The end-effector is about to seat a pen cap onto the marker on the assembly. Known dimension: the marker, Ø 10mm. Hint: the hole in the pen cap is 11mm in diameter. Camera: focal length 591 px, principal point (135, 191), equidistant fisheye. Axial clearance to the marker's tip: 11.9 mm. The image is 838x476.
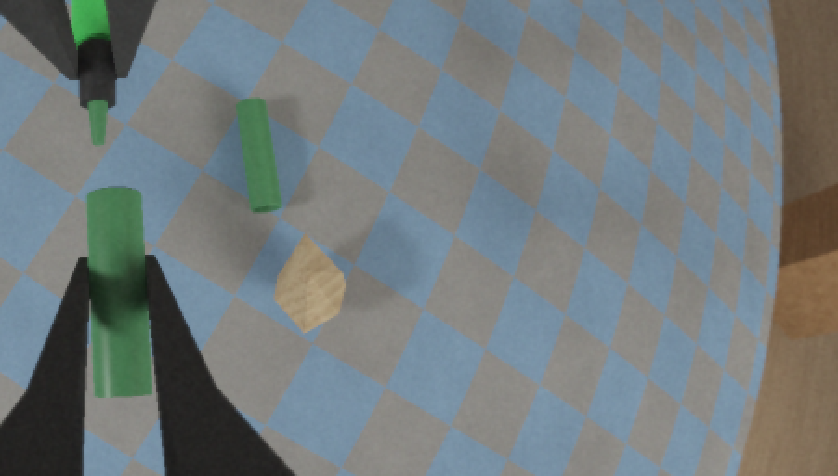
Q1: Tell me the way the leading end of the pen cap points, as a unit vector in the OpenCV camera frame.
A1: [-0.05, -0.96, 0.29]

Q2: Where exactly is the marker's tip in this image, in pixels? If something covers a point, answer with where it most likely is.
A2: (98, 143)

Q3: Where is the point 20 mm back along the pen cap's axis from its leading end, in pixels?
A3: (117, 277)

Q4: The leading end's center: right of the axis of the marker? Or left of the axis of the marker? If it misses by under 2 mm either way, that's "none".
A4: Right

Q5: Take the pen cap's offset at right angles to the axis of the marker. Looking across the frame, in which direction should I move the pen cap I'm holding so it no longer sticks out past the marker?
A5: To the left.

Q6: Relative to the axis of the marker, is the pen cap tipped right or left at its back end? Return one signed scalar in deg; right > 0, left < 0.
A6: +1

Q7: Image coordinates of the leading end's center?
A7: (113, 194)

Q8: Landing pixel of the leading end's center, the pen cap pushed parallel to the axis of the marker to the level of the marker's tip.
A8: (112, 147)

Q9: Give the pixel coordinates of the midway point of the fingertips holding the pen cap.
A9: (117, 265)

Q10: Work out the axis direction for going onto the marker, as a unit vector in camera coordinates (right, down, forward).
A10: [-0.03, -0.98, 0.21]
